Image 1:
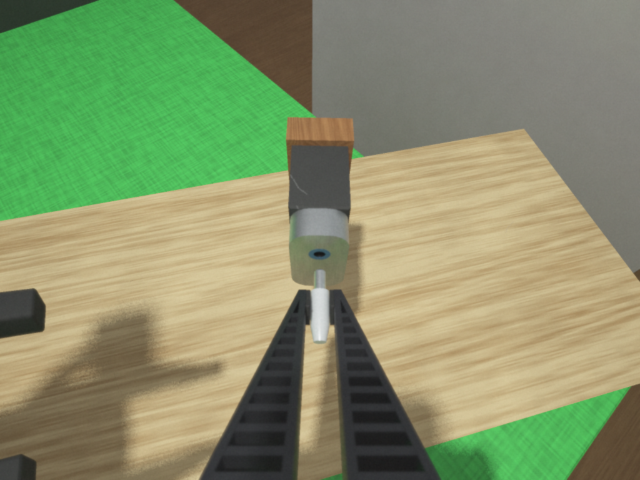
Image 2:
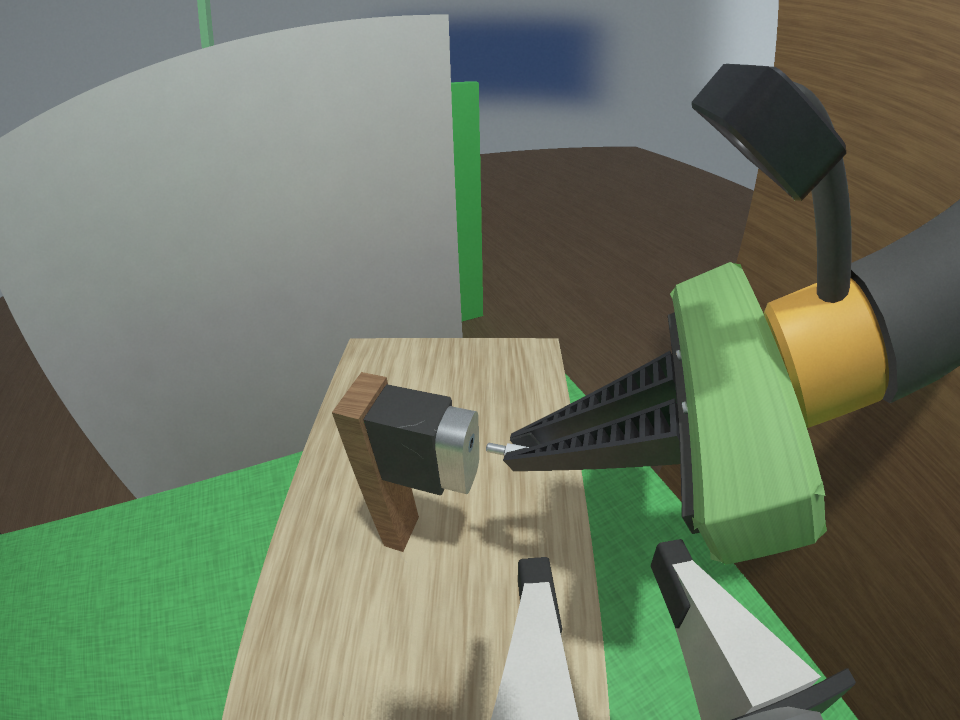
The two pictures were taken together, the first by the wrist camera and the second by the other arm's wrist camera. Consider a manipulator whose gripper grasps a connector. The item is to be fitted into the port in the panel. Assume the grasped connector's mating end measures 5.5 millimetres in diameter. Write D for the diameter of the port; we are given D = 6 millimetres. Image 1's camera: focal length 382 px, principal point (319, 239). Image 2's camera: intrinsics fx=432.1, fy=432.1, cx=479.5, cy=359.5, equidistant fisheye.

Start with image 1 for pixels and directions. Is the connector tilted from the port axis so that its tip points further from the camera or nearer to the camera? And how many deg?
0 deg
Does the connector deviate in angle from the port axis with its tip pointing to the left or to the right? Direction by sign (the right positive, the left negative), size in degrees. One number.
0
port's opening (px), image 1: (319, 254)
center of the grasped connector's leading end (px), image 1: (319, 271)
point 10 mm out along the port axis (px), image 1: (319, 272)
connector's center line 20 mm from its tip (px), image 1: (319, 310)
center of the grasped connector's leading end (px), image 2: (486, 447)
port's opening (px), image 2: (471, 443)
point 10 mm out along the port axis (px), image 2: (489, 446)
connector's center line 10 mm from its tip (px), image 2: (504, 450)
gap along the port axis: 8.6 mm
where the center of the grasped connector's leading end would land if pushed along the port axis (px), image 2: (471, 443)
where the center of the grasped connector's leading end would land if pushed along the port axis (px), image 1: (320, 255)
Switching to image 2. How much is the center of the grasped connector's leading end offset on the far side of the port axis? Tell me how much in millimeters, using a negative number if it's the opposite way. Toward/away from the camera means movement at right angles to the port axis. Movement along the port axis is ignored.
+1.0
